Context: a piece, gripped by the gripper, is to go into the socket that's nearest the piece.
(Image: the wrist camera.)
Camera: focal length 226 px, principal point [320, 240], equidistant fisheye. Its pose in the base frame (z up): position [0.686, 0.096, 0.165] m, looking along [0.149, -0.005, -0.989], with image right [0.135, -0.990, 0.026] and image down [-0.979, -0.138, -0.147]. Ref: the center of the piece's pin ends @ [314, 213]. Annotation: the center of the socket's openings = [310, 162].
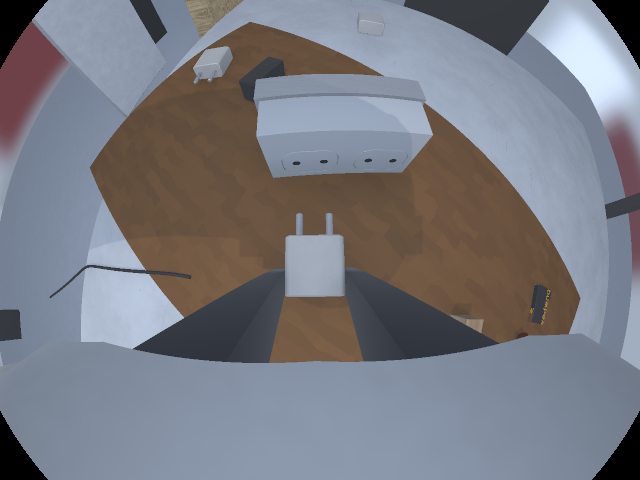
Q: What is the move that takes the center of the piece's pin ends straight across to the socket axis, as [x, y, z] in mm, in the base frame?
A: [-0.1, 0.3, 0.0]
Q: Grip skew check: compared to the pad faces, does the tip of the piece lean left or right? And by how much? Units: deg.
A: 0 degrees
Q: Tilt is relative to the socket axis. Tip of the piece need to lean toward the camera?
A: Yes
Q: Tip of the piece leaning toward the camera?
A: No
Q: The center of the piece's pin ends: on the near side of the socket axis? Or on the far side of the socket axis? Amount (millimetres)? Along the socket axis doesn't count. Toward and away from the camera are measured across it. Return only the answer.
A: 0.0 mm
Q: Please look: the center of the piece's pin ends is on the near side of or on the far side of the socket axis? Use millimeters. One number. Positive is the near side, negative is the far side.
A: 0.0
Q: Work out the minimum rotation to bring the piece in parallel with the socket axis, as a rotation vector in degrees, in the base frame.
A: [1, -7, 3]
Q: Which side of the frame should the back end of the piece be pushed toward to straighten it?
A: Right
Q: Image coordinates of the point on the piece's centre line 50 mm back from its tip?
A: [315, 292]
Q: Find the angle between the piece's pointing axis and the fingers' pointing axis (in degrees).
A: 66 degrees
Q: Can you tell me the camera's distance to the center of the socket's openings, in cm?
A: 16.0 cm
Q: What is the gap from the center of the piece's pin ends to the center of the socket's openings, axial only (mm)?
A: 37.5 mm
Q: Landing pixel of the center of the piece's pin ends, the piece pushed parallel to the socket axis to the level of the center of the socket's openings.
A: [310, 162]
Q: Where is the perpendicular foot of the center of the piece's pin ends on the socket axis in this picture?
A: [313, 213]
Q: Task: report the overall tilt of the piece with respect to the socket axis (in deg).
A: 8 degrees
